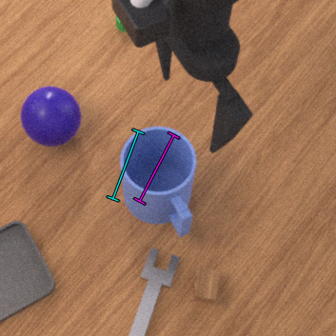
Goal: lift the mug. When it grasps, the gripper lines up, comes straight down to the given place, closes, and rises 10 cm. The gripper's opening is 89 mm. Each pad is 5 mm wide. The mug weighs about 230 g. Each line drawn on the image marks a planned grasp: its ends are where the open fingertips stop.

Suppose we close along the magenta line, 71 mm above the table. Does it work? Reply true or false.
true
